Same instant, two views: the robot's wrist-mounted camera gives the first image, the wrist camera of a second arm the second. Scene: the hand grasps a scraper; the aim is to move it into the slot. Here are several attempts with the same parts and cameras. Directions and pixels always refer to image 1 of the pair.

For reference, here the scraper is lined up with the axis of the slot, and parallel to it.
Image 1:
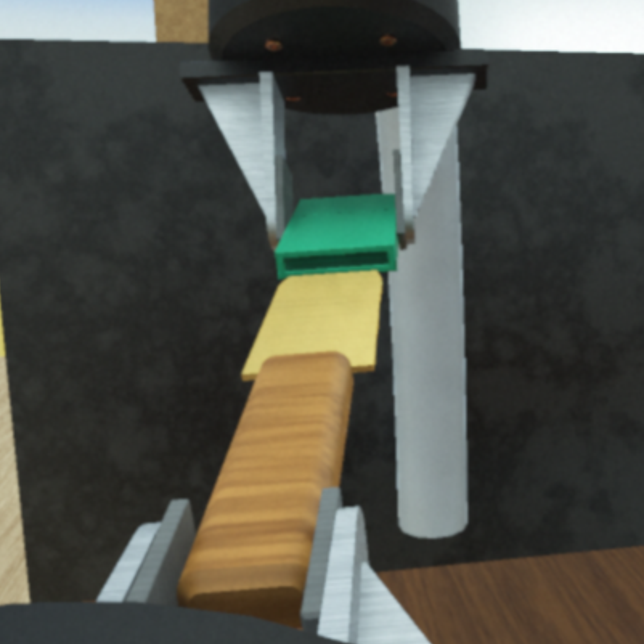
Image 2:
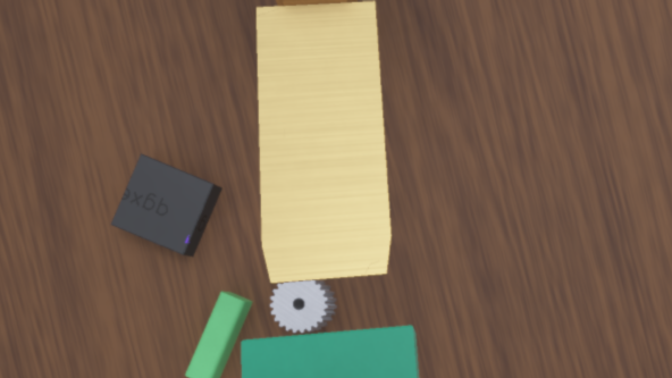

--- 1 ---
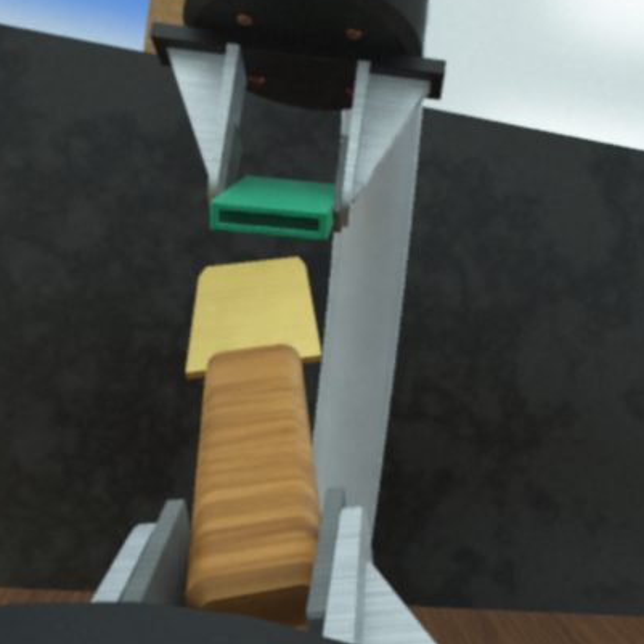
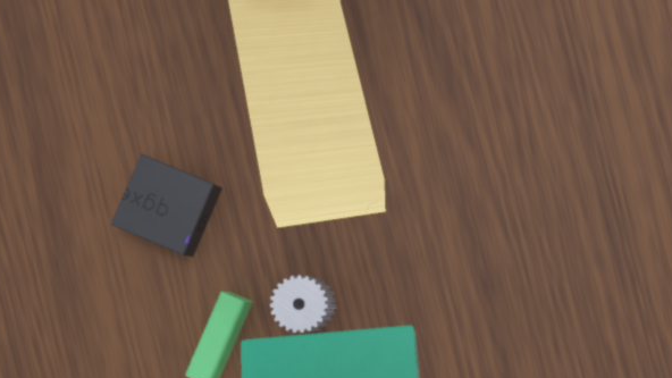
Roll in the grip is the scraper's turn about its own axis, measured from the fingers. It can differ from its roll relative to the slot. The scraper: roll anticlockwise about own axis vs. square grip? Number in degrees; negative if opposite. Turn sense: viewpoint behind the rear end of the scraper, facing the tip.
-1
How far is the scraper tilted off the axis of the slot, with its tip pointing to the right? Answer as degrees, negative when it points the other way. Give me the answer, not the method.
-9
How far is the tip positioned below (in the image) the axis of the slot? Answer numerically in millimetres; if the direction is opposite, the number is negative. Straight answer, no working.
6.6
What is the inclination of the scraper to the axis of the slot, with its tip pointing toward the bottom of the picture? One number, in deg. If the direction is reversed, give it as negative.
-7
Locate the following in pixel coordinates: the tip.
[252, 263]
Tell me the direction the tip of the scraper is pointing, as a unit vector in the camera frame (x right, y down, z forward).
[-0.22, -0.39, 0.89]
